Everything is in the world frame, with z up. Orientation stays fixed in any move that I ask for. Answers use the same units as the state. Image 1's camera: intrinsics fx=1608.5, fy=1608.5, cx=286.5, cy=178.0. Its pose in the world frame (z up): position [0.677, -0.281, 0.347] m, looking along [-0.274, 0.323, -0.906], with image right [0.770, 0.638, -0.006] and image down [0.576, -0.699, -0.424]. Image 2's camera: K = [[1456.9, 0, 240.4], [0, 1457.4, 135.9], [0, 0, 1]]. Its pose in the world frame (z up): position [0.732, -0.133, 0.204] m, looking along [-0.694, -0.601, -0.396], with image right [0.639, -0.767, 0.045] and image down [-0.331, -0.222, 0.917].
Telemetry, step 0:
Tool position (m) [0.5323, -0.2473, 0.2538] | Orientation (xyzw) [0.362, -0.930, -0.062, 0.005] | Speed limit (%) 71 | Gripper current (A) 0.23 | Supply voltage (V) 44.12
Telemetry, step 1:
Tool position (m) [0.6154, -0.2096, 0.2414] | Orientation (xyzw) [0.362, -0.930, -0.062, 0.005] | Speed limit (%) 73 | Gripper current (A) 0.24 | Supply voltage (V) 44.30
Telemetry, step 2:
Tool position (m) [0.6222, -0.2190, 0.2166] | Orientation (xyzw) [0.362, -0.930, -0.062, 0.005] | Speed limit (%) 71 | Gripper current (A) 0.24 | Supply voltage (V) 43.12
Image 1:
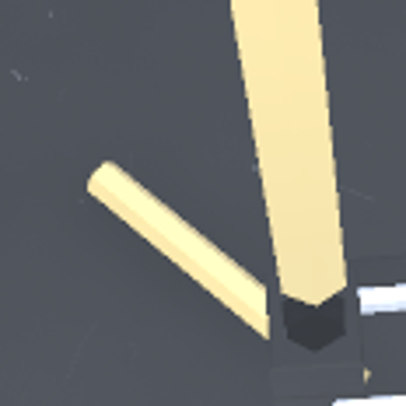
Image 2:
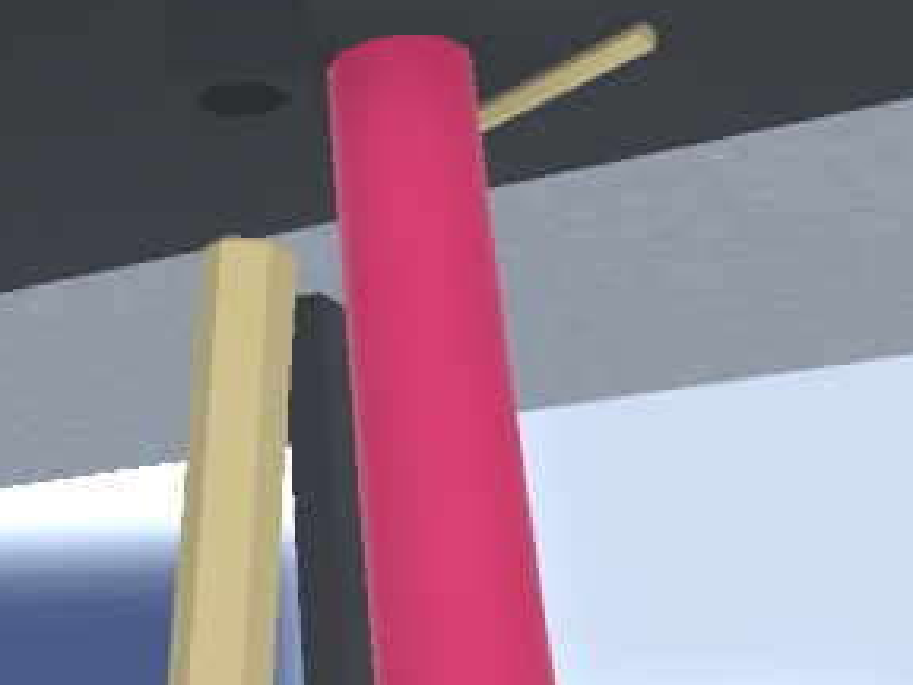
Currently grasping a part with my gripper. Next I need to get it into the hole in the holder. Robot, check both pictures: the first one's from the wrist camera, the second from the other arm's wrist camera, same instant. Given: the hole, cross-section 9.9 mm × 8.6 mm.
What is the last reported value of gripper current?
0.24 A

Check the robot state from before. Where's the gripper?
[0.6222, -0.2190, 0.2166]

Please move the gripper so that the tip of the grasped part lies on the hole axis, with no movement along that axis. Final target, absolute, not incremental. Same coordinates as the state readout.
[0.6220, -0.2191, 0.2166]

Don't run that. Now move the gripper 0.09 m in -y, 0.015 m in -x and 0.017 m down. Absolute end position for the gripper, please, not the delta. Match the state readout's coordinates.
[0.6072, -0.3090, 0.1996]
